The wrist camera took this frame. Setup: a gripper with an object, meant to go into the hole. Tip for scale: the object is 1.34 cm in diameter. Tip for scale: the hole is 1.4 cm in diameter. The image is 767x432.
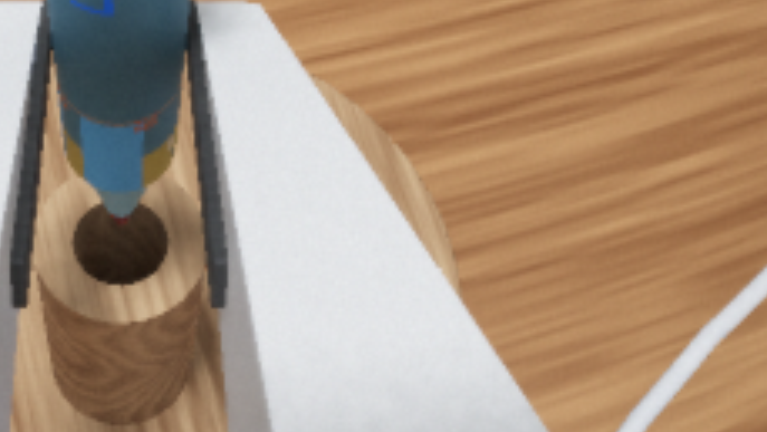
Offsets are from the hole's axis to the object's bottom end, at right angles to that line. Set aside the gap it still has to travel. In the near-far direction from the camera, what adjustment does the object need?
Move it farther from the camera.

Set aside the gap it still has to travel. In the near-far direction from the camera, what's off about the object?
It's too near the camera.

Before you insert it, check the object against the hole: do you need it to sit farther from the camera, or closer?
Farther

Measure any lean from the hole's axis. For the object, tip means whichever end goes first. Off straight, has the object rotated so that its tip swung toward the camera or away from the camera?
Away from the camera

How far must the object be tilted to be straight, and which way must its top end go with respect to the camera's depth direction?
5 degrees, top end away from the camera
